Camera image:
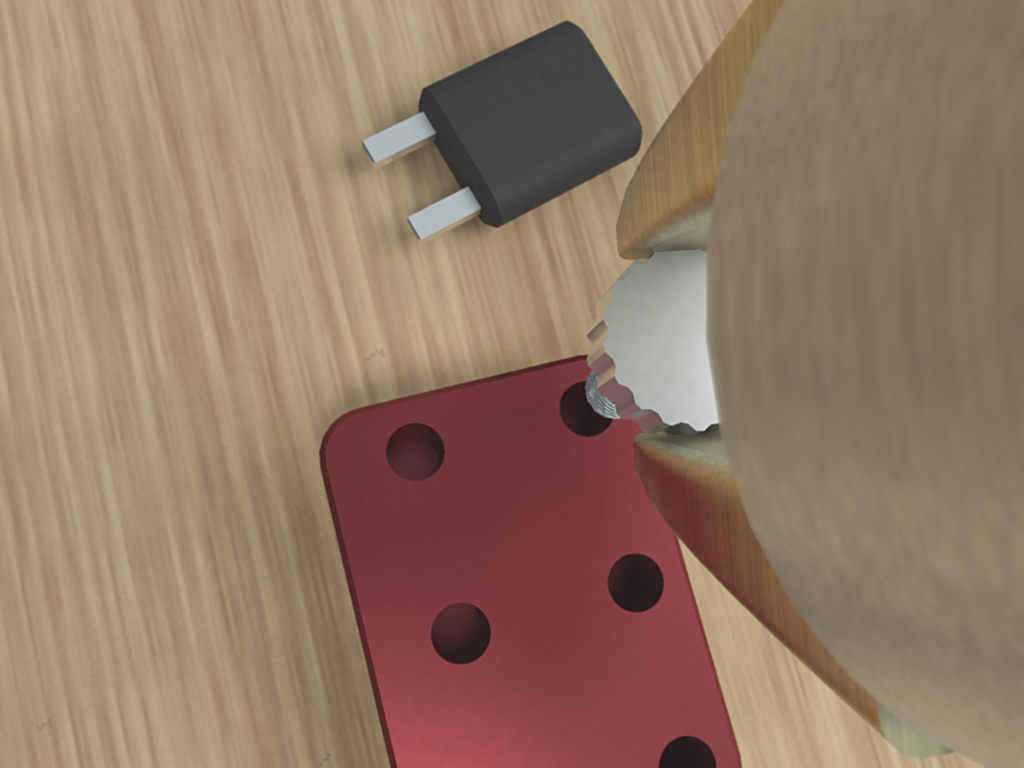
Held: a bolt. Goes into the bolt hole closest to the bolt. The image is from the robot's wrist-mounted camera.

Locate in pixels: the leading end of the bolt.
[613, 389]
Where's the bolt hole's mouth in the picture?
[587, 408]
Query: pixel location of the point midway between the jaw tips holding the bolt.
[663, 344]
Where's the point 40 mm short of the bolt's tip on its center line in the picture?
[690, 338]
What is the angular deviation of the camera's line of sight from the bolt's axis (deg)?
20°
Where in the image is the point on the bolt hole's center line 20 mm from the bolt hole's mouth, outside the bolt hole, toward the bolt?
[608, 393]
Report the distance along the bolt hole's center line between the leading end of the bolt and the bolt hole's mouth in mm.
24 mm
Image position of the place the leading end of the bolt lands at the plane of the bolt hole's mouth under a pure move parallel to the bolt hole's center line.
[587, 409]
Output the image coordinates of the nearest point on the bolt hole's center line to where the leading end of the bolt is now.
[613, 389]
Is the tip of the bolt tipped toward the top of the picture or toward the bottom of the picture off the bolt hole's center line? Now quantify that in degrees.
Down, 1°
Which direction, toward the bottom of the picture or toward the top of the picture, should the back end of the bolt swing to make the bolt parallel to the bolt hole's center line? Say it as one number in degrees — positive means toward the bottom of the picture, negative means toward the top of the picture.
1
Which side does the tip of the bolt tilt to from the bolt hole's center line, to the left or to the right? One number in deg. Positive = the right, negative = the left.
-3
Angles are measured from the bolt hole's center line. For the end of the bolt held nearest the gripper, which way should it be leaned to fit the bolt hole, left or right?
left
